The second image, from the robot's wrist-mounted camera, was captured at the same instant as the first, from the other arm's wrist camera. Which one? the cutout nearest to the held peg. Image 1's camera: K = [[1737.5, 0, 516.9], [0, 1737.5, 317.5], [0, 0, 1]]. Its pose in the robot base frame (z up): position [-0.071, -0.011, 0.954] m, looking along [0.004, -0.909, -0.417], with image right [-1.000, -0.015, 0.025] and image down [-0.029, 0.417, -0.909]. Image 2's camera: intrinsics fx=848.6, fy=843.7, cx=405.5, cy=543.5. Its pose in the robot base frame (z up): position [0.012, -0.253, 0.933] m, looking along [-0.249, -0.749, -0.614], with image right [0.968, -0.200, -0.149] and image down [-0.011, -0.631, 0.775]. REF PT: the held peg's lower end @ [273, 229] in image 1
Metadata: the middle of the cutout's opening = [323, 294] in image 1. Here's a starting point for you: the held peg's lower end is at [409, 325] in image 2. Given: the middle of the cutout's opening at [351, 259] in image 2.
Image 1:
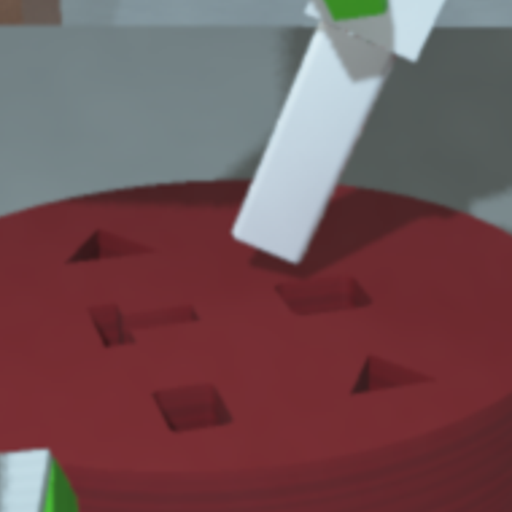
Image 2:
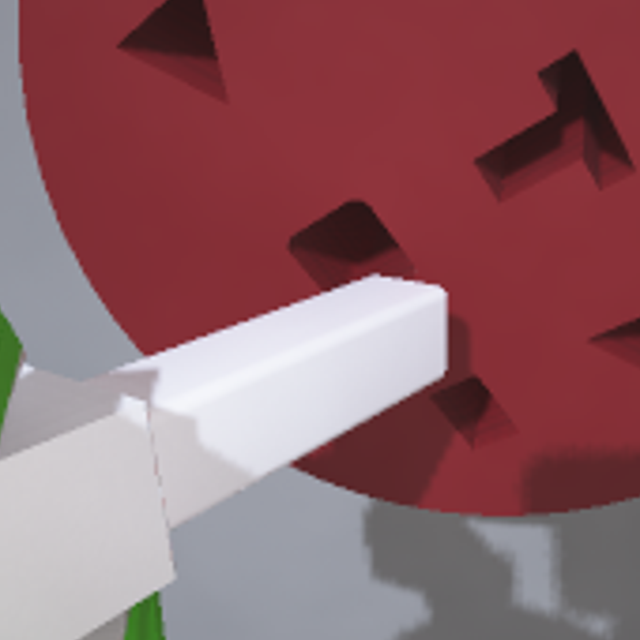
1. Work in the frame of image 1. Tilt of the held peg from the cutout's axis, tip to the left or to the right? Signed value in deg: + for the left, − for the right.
18.3

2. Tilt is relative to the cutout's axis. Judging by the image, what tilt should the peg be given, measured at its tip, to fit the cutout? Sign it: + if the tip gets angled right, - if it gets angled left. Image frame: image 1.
18.3°

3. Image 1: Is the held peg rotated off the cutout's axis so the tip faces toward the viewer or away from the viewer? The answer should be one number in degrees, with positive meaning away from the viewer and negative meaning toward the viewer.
25.7

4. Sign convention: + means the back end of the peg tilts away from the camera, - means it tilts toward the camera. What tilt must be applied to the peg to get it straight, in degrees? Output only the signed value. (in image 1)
+25.7

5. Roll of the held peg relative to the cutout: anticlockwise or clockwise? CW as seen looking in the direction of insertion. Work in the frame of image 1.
Clockwise

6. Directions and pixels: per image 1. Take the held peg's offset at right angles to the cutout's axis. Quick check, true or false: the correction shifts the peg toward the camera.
True

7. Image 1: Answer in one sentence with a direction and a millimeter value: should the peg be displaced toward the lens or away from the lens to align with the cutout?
It should be displaced 7.1 mm toward the lens.

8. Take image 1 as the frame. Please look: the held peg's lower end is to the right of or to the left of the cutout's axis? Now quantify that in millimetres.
9.4 mm left

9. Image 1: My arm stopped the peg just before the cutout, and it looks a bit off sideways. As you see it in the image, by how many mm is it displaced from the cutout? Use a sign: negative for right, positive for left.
+9.4 mm
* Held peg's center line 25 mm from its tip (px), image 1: [311, 143]
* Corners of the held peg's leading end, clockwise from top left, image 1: [252, 196], [310, 221], [295, 262], [235, 237]
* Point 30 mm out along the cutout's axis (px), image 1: [320, 150]
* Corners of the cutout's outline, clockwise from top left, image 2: [281, 242], [360, 193], [421, 275], [344, 316]
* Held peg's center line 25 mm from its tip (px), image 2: [307, 372]
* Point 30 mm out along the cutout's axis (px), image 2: [311, 379]
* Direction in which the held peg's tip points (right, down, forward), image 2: [0.56, -0.44, 0.71]
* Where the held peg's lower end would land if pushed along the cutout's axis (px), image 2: [419, 283]
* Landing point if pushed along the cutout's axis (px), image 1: [275, 281]

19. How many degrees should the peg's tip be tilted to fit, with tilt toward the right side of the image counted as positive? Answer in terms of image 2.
-29.4°

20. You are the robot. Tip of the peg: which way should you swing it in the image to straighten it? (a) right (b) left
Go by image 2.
b
